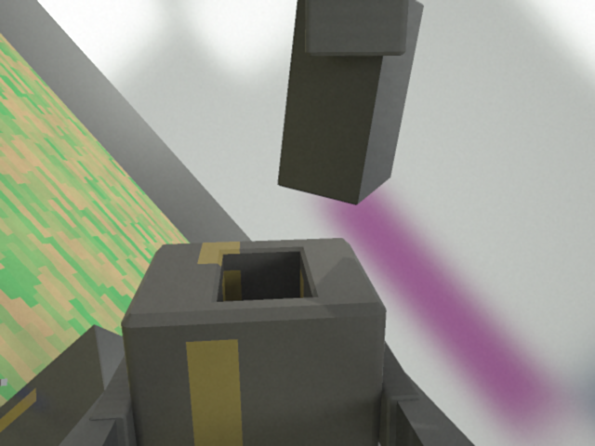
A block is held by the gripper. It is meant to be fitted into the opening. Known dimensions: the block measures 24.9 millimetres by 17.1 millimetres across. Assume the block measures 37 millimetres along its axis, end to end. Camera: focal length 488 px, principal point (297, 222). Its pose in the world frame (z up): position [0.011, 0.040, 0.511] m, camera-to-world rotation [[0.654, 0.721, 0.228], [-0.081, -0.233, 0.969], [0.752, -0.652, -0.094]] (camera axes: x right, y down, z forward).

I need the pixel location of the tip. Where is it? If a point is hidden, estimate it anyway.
(337, 182)

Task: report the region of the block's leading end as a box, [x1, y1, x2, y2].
[277, 163, 390, 206]

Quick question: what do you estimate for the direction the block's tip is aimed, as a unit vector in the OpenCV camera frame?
[-0.12, 0.93, 0.36]

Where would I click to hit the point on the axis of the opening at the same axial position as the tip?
(260, 179)

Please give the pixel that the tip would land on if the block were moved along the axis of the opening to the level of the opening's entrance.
(335, 274)

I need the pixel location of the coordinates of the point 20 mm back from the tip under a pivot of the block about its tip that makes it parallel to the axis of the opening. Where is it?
(340, 86)

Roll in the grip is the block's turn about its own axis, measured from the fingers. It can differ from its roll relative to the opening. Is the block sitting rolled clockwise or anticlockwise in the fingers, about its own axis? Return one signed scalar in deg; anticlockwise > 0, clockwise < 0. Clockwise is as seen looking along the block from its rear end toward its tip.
-17

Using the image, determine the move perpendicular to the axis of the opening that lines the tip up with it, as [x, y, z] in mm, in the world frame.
[-11.0, 3.8, -12.5]

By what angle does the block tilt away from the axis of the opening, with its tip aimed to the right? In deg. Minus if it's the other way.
-7

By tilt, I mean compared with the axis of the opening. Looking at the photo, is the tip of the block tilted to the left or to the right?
To the left.

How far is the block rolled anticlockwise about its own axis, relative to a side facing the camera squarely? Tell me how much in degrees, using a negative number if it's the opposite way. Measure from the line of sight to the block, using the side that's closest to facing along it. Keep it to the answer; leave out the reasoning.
-18

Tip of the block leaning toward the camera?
No

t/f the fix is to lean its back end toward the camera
false

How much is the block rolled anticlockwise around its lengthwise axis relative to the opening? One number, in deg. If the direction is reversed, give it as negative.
-30

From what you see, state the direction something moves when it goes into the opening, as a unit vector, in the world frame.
[0.76, 0.08, -0.65]

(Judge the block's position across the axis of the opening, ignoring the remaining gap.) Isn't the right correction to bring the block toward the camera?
No

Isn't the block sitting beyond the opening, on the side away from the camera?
No

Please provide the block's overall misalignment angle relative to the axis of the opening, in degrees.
8°
